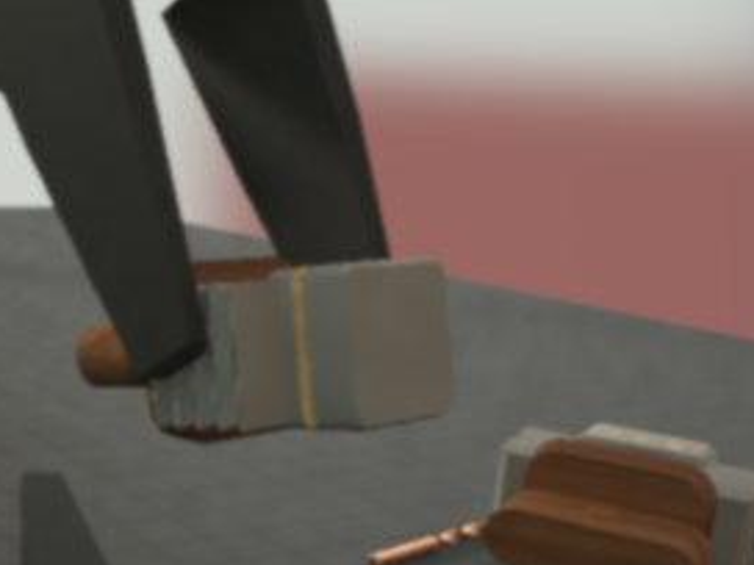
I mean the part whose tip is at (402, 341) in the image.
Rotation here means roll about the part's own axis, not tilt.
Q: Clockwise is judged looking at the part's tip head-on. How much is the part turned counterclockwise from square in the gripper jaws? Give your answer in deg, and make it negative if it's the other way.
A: +6
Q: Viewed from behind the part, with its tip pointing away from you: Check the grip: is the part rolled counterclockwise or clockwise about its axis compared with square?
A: clockwise
